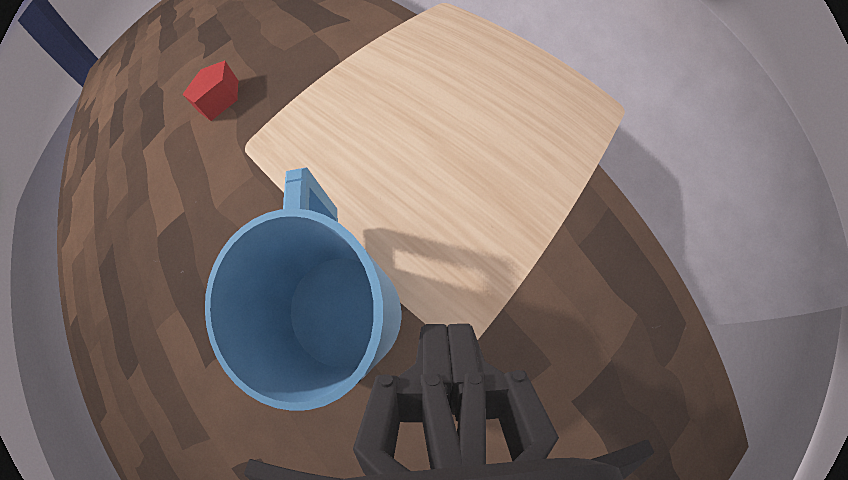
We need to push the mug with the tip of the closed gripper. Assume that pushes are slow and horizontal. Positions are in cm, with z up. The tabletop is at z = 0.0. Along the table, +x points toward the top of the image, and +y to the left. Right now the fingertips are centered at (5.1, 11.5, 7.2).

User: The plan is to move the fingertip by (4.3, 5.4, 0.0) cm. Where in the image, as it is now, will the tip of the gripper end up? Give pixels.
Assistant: (328, 246)

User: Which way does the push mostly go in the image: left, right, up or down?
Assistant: left

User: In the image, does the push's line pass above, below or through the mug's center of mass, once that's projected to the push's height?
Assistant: Above it

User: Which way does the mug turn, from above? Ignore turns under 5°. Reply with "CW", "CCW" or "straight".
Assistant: CCW

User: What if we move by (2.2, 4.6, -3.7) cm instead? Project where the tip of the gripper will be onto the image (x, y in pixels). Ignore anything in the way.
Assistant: (360, 297)

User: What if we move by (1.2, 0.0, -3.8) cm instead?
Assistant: (440, 314)
